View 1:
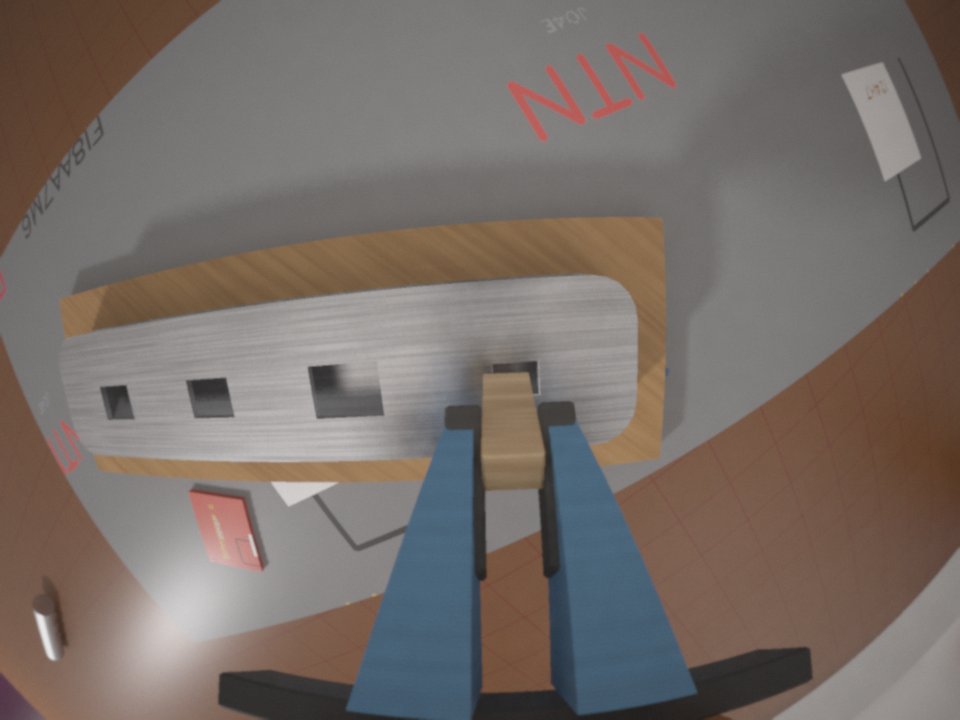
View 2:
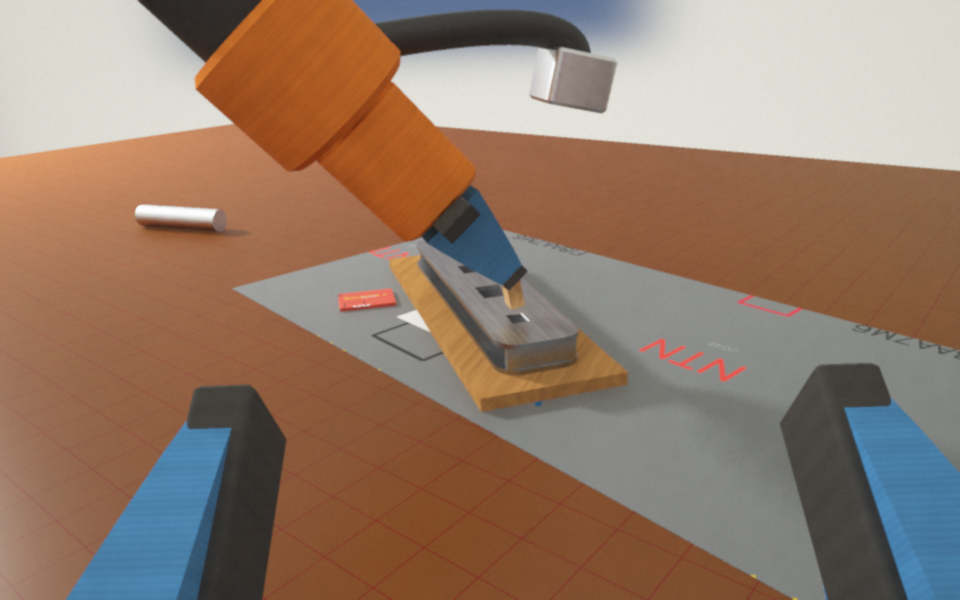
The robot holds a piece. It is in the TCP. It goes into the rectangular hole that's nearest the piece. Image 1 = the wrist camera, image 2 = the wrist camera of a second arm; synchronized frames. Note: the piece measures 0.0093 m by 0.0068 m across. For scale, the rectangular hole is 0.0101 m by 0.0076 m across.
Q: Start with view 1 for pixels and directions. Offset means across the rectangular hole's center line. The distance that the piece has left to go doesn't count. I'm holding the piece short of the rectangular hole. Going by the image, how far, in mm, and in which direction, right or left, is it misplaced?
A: 2.5 mm, left
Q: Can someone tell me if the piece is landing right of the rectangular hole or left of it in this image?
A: It's landing left of it.
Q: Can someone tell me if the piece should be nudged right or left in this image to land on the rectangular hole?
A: It should be nudged right.
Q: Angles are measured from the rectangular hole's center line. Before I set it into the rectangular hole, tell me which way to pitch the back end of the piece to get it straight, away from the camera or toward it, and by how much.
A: Toward the camera by 9°
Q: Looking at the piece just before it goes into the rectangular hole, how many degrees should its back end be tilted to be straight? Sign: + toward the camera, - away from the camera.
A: +9°
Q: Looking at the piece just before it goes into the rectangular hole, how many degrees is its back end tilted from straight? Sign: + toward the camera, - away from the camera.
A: -9°
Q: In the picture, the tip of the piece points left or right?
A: right
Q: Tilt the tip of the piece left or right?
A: Left
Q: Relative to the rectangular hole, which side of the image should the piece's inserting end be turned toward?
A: Left
